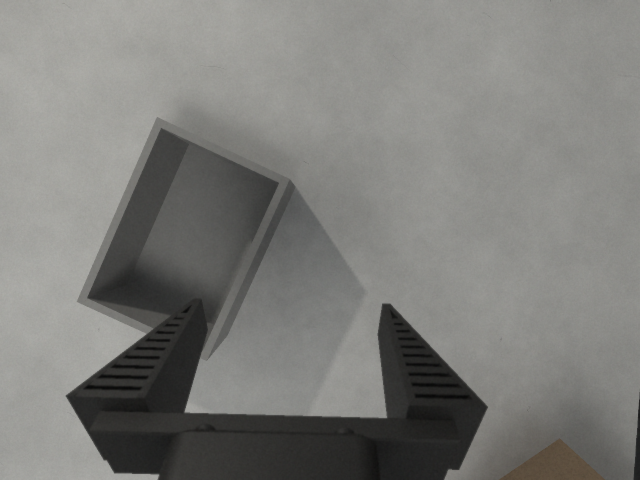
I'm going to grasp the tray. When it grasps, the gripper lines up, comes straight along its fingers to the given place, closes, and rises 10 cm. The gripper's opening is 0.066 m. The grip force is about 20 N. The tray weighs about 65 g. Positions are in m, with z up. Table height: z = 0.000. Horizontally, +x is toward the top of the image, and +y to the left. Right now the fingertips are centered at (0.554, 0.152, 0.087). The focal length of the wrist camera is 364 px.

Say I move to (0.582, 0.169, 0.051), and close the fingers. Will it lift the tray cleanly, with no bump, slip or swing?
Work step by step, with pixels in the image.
Open fingertips: (193, 236) and (333, 240)
Their height above the table: 0.051 m
Way in: clear.
Between the pads: nothing. They close 0.008 m short of it.
Answer: No

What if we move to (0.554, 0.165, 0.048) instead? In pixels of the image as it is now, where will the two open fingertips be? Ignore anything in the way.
(204, 293) and (340, 297)

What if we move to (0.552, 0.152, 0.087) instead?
(204, 319) and (379, 323)
